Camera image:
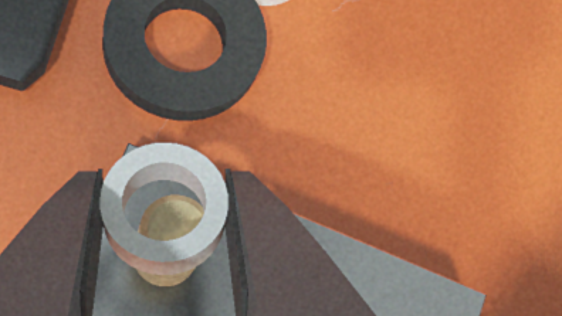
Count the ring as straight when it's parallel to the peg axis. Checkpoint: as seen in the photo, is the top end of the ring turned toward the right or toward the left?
left
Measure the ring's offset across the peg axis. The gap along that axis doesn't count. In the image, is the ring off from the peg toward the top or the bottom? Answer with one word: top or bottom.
top
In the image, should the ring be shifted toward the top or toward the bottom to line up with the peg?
Toward the bottom
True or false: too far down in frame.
False
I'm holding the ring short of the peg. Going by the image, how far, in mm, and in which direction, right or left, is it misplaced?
3 mm, left
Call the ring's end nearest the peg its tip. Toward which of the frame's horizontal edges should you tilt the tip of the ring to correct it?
Toward the top edge
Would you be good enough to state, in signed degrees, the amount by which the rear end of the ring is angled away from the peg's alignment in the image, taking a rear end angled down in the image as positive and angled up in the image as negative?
-7°
